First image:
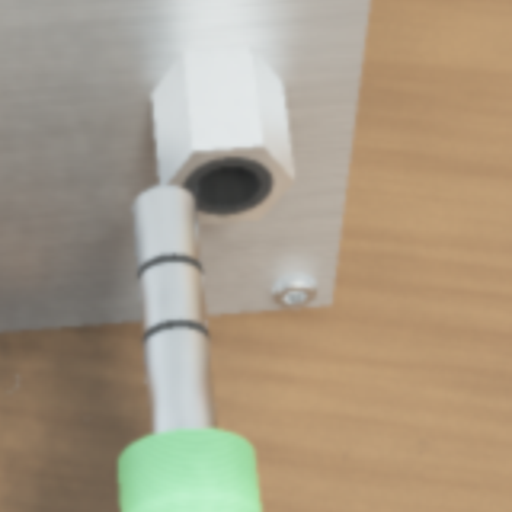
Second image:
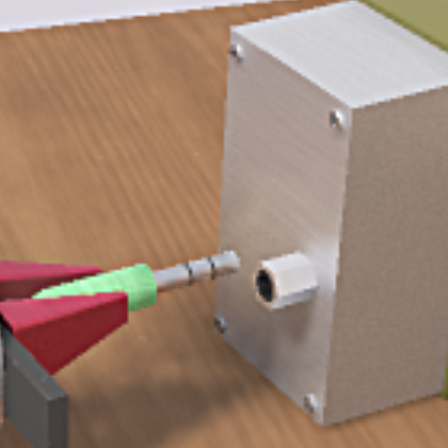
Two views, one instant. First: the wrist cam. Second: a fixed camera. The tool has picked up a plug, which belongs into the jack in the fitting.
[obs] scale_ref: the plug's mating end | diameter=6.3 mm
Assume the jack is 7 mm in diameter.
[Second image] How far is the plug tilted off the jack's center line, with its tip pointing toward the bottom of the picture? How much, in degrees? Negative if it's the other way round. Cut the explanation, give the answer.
0
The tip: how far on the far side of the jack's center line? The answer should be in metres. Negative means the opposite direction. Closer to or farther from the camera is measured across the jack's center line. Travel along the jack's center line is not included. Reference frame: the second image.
0.0021
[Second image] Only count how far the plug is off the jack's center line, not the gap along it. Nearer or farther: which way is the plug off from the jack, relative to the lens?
Farther
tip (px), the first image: (163, 198)
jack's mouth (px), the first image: (227, 186)
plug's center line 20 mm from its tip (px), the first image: (178, 368)
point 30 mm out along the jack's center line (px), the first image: (254, 432)
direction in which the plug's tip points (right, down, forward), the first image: [-0.07, -0.91, 0.41]
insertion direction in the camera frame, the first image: [-0.07, -0.91, 0.41]
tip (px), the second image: (236, 261)
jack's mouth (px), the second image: (265, 286)
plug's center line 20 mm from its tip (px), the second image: (177, 277)
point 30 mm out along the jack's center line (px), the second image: (175, 310)
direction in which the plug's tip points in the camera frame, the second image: [0.93, -0.27, 0.27]
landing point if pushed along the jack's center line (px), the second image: (253, 256)
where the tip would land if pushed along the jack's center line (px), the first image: (159, 152)
